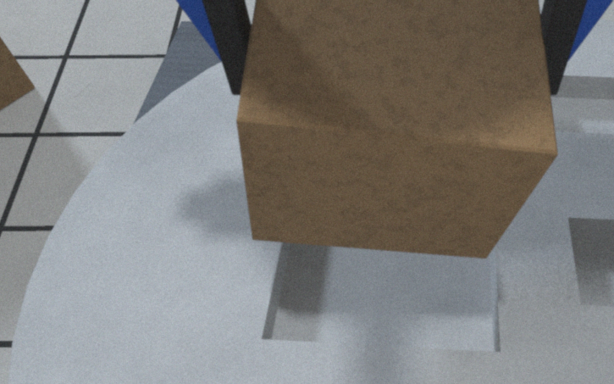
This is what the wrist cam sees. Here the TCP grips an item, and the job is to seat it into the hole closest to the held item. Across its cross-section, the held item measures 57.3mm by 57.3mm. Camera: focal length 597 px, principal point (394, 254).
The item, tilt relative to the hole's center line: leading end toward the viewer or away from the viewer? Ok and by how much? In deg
Away, 11°
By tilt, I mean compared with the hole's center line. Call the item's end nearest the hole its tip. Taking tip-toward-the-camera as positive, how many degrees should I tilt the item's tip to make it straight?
11 degrees
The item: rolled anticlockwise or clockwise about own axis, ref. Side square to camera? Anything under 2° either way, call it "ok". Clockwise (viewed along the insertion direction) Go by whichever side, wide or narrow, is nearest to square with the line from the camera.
Anticlockwise
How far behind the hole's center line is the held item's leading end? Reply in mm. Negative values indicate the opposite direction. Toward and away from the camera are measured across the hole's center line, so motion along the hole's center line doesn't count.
10.1
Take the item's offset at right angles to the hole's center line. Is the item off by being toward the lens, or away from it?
Away from the lens, 10.1 mm.
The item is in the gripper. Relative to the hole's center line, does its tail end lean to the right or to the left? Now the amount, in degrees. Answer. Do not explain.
Right, 8°
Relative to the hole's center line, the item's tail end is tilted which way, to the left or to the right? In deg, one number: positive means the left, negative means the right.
-8
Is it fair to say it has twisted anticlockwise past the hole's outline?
Yes
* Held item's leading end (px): (375, 153)
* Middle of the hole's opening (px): (387, 249)
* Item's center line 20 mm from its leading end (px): (385, 104)
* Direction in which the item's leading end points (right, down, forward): [-0.15, 0.42, 0.89]
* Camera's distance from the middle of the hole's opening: 17.6 cm
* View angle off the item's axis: 36°
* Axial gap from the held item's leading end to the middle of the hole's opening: 29.2 mm
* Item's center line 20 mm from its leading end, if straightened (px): (373, 91)
